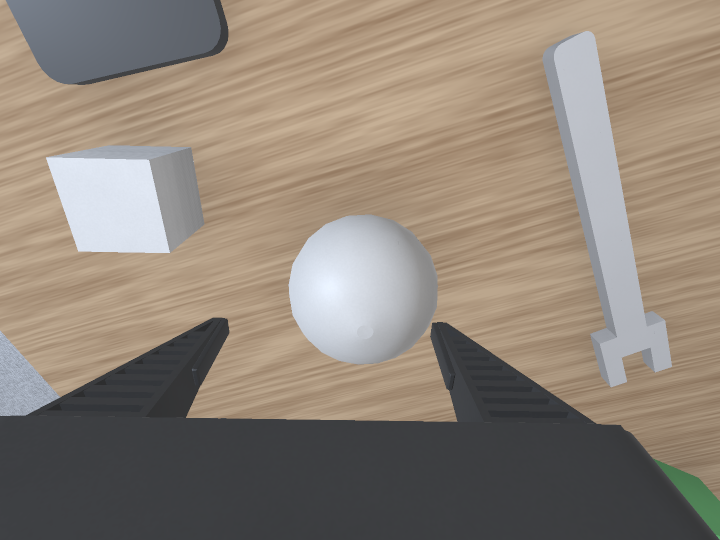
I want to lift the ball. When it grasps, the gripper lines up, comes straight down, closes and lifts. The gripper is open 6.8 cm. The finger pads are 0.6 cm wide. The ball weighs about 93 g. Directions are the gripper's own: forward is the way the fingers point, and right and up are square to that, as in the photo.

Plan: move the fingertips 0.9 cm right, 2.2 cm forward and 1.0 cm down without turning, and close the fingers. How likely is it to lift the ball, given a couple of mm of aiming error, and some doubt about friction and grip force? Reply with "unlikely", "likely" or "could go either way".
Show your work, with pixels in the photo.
Open fingertips: (273, 315) and (440, 319)
Their height above the table: 5.4 cm
Way in: clear.
The fingers overlap it by 1.3 cm from their tips.
They meet a corner or a slope.
That's too steep for friction to hold.
Answer: unlikely

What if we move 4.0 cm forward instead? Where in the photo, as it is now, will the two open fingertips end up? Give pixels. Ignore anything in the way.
(258, 272) and (413, 276)
